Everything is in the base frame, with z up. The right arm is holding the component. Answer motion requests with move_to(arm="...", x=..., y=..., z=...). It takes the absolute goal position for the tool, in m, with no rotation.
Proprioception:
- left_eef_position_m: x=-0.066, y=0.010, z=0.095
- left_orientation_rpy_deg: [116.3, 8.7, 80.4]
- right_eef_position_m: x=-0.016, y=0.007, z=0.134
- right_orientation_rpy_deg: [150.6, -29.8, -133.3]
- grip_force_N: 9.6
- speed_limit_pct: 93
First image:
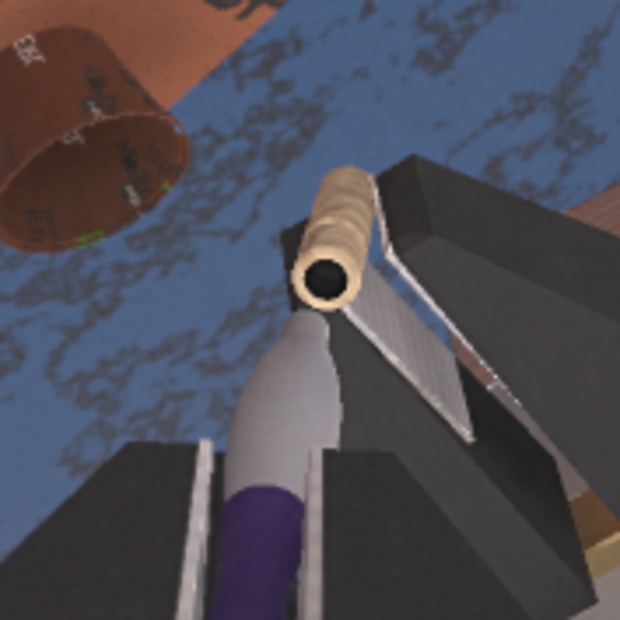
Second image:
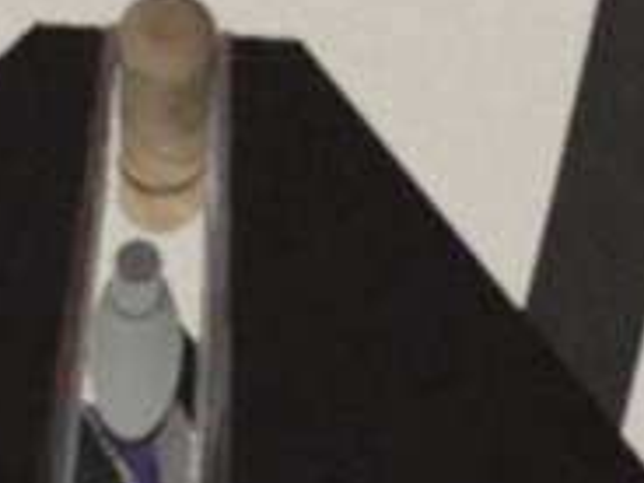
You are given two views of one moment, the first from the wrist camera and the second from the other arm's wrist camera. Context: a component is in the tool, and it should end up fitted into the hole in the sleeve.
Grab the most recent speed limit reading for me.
93%

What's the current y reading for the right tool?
0.007
